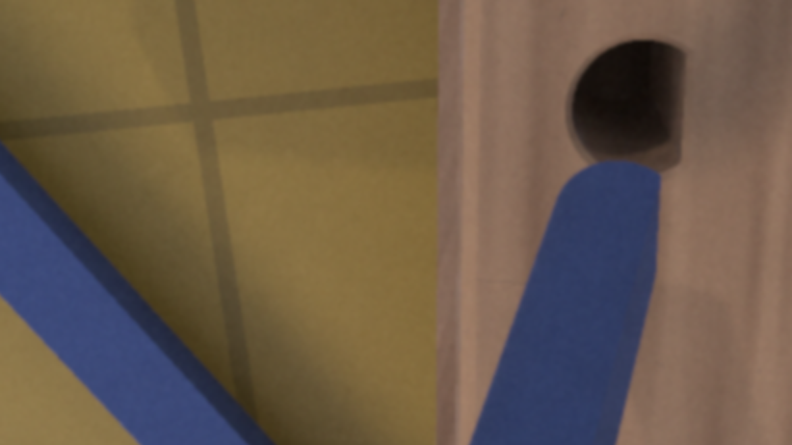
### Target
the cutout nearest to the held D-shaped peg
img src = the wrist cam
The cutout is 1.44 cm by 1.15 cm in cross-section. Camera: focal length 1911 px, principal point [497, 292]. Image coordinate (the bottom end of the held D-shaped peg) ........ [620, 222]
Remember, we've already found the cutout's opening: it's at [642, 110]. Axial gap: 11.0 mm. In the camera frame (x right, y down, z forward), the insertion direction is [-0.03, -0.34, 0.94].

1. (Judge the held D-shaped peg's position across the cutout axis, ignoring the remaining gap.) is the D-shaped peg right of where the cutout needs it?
no
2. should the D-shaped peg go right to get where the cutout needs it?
yes
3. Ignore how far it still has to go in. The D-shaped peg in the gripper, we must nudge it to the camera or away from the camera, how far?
To the camera, 7 mm.
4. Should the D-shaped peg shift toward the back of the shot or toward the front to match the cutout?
Toward the front
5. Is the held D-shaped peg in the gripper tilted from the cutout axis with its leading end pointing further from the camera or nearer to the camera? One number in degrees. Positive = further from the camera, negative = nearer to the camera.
-5
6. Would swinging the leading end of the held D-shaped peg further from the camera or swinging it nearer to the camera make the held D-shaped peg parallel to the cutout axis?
further
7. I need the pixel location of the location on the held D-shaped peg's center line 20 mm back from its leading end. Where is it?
[591, 322]
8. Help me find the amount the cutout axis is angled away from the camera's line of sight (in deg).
16
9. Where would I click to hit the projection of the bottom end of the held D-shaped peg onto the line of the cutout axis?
[653, 138]
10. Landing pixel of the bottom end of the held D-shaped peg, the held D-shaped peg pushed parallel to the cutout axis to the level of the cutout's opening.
[610, 189]
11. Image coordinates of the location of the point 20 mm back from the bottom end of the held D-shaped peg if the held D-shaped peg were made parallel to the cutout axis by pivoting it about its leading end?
[640, 291]
